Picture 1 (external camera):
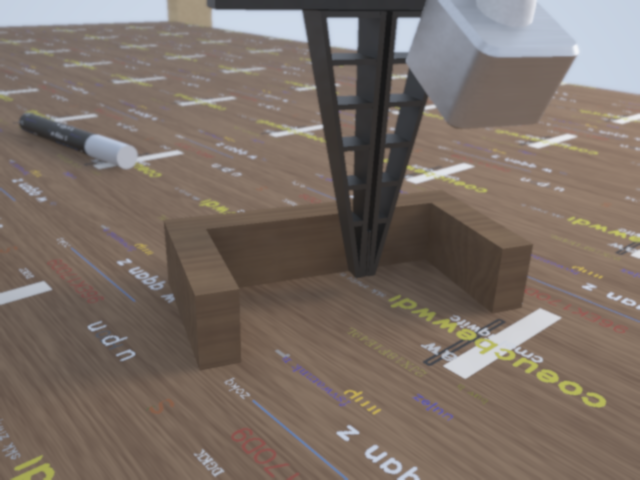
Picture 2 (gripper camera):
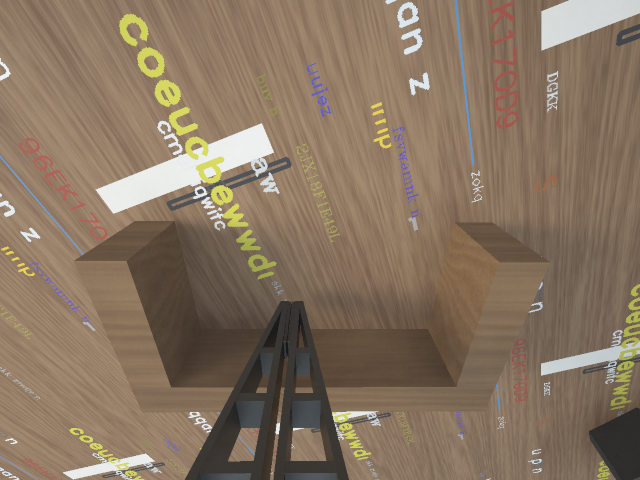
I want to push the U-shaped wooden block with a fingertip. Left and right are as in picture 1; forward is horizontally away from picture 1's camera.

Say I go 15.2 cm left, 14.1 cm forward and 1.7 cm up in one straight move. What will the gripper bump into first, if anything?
The U-shaped wooden block
